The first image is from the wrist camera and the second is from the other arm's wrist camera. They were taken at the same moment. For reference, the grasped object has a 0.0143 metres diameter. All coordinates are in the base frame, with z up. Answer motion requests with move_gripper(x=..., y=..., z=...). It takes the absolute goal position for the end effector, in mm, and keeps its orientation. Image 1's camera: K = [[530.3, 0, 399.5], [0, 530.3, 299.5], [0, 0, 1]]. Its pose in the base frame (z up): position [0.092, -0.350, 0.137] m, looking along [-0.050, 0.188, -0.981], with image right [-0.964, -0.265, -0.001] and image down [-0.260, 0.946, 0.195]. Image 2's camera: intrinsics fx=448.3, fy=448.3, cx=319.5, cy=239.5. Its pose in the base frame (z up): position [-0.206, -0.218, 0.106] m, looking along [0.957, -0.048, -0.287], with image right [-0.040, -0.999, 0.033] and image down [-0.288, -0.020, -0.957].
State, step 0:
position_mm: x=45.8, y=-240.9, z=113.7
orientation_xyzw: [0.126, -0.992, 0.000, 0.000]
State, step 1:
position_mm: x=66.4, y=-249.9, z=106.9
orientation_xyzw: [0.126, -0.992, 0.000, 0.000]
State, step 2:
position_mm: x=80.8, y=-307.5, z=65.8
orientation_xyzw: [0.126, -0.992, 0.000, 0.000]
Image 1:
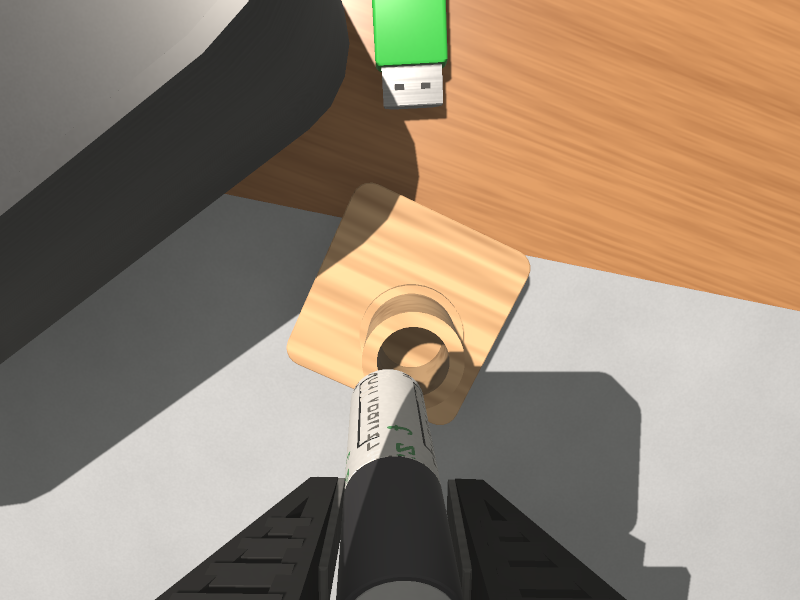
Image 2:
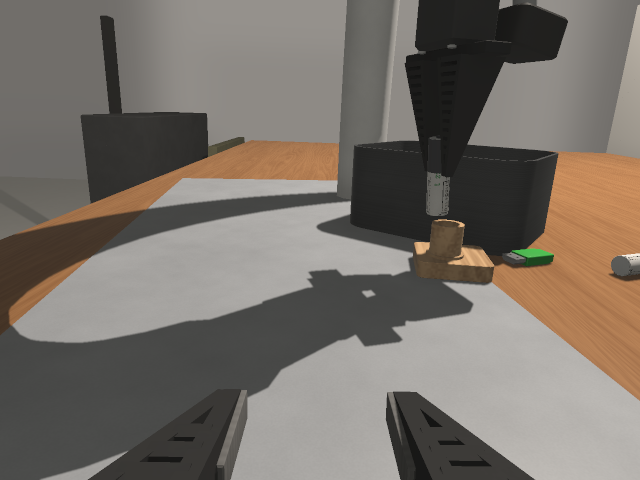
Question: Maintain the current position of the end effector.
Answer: move_gripper(x=80.8, y=-307.5, z=65.8)
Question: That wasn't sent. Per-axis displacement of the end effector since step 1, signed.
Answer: x=14.4, y=-57.6, z=-41.1
